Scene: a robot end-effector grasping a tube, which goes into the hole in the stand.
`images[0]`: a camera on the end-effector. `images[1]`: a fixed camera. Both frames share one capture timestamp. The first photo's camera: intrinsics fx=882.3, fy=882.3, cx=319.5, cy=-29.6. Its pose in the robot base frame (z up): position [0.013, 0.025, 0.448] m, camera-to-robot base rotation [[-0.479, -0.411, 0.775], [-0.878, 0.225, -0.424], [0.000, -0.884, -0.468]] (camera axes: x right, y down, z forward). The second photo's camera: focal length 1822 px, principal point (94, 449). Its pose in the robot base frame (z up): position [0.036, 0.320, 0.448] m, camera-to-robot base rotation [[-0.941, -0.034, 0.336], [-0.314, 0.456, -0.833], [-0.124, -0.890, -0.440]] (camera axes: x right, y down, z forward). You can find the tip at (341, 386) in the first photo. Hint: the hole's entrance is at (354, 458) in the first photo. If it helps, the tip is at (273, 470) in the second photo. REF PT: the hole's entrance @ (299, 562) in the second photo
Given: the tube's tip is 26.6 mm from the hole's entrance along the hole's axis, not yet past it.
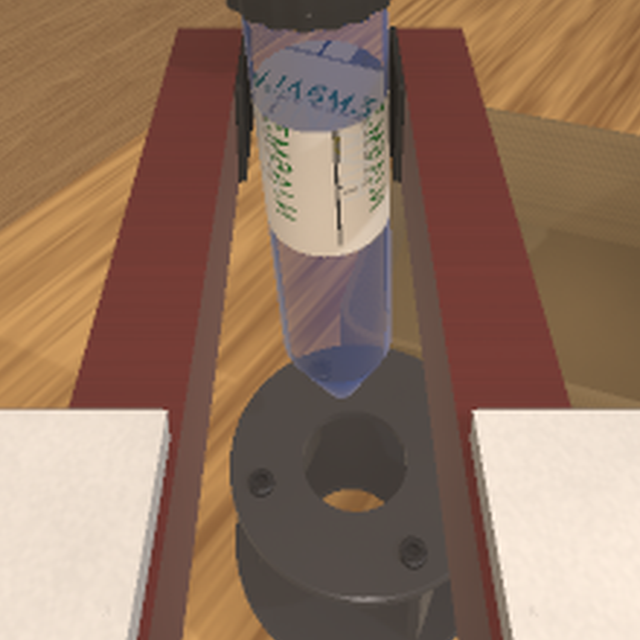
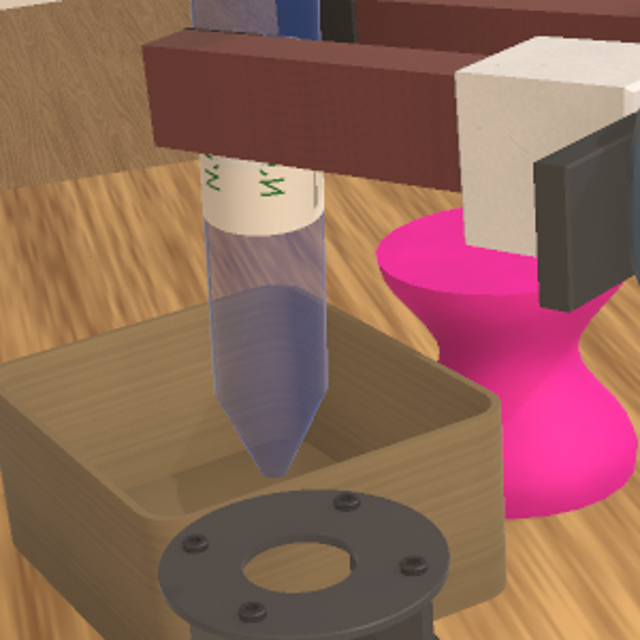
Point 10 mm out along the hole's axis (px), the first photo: (355, 434)
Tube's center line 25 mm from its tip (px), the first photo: (337, 327)
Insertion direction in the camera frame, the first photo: [0.00, 0.88, 0.47]
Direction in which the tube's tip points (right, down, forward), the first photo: [0.05, 0.82, 0.56]
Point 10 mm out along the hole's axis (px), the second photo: (296, 526)
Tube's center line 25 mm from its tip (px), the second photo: (270, 380)
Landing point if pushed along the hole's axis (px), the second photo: (282, 566)
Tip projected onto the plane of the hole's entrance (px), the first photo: (340, 451)
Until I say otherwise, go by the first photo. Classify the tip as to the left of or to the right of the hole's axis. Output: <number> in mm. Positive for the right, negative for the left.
-3.9
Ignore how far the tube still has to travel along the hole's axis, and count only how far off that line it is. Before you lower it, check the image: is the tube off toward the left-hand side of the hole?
Yes
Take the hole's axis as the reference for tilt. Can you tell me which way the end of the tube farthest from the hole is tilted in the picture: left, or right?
Left
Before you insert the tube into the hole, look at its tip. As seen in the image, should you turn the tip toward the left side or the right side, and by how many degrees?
The left side, 3 degrees
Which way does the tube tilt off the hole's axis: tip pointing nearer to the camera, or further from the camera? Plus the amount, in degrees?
7° further
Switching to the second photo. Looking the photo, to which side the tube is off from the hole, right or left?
Left
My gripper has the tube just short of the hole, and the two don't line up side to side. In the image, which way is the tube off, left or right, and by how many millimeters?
Left, 4.1 mm
